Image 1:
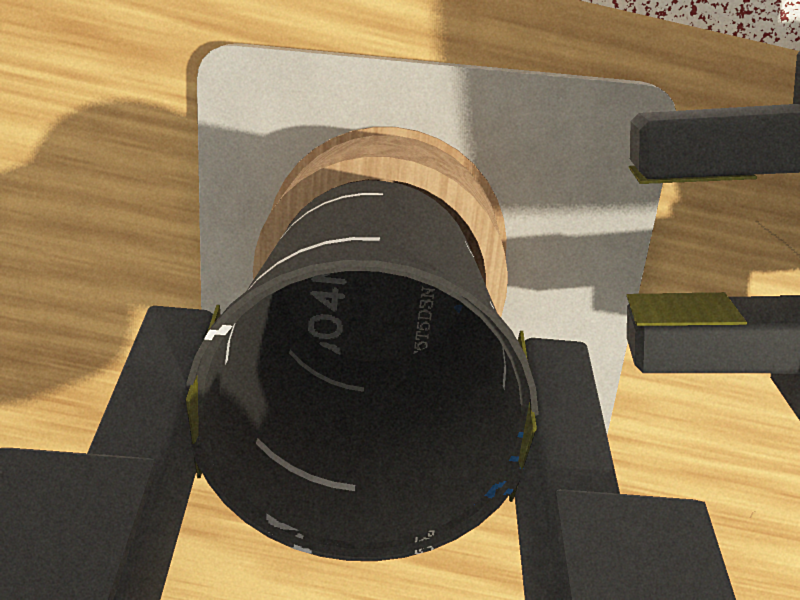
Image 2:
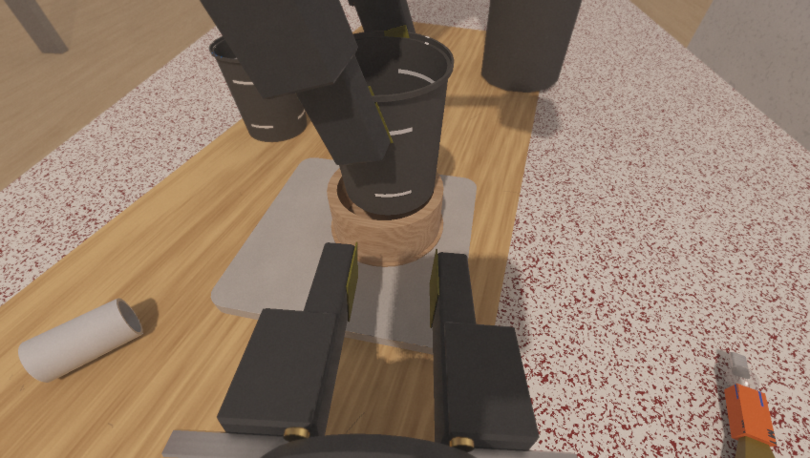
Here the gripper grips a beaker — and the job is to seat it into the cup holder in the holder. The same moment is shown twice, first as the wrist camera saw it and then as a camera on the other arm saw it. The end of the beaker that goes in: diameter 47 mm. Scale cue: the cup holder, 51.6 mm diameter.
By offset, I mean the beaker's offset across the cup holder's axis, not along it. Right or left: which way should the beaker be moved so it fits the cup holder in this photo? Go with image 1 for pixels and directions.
right
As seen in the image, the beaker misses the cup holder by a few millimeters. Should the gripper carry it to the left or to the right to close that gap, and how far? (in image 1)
To the right, 1.5 mm
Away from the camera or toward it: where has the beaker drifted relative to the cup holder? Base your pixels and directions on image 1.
Toward it
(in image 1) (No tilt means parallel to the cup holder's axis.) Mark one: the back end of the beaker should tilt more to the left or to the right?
left
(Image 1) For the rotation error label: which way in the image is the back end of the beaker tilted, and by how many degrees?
Right, 2.6°
